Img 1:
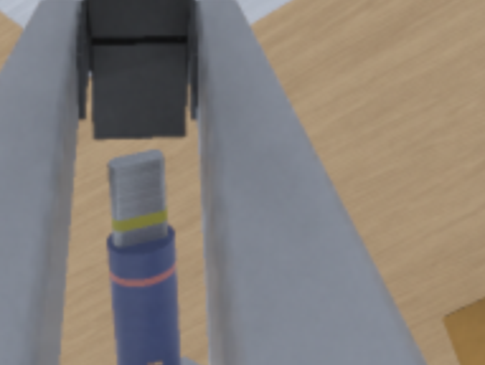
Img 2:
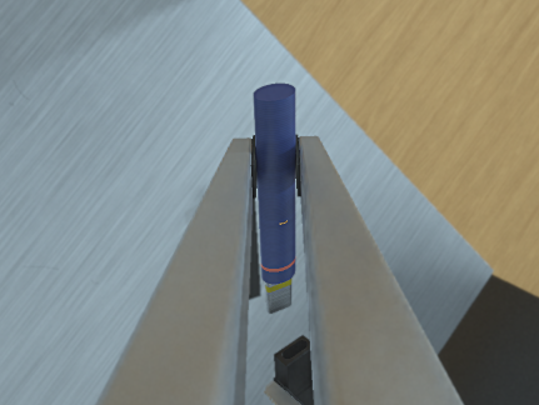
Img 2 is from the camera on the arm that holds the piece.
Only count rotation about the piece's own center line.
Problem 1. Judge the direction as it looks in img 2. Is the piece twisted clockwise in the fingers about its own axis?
No
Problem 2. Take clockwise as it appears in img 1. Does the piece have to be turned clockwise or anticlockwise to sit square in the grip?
Anticlockwise
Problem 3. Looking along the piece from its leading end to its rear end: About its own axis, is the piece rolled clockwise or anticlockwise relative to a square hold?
Clockwise
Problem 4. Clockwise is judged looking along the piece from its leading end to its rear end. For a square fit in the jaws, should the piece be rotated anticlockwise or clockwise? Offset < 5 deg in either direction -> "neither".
Anticlockwise
